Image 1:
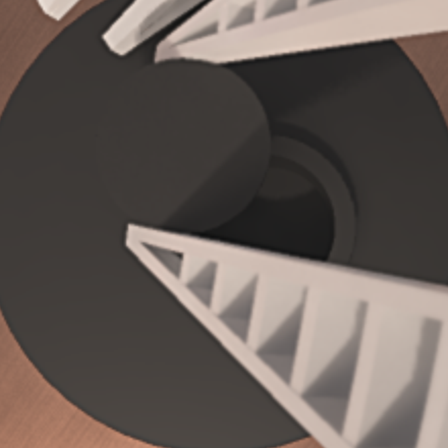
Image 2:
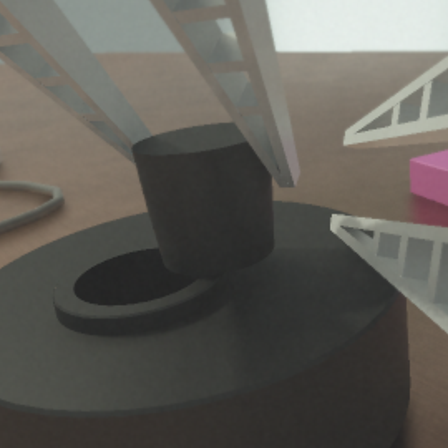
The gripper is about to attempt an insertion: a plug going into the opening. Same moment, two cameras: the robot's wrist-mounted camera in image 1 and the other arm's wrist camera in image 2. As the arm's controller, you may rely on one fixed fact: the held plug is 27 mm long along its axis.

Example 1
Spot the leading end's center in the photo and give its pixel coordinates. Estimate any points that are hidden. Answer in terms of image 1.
[202, 158]

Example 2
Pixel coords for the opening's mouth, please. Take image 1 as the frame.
[262, 227]

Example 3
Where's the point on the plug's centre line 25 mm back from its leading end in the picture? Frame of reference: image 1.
[183, 145]

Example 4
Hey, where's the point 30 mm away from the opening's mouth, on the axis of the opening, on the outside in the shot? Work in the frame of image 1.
[252, 222]

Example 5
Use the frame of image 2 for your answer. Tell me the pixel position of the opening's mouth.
[141, 273]

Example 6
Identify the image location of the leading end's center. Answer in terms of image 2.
[219, 251]

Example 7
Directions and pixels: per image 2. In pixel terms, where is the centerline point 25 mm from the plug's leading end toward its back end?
[201, 144]

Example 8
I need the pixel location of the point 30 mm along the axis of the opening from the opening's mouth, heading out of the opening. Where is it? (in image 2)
[116, 138]

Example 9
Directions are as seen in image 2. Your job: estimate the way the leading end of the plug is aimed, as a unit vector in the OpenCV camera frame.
[0.12, 0.95, 0.27]

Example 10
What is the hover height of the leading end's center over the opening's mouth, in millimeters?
0.4 mm

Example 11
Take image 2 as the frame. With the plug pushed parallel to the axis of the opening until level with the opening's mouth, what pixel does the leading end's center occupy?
[219, 253]

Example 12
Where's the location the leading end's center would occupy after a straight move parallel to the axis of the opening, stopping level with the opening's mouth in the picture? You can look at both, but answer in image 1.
[202, 159]

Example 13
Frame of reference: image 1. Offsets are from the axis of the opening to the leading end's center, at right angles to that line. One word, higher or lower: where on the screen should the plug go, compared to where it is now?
lower

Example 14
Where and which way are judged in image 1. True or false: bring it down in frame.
True

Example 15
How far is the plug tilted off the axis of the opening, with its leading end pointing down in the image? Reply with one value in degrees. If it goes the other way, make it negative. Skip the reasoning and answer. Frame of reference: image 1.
-1

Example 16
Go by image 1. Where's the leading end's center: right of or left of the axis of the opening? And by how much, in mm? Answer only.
Left, 11.6 mm

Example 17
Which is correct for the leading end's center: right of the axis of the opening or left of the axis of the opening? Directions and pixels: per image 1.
Left

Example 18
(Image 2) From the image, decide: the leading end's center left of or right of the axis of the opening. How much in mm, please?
Right, 17.5 mm

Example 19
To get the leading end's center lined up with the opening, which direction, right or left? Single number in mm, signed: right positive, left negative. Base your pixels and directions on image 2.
-17.5

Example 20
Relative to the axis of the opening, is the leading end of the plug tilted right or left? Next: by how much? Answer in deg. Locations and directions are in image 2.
Right, 1 deg
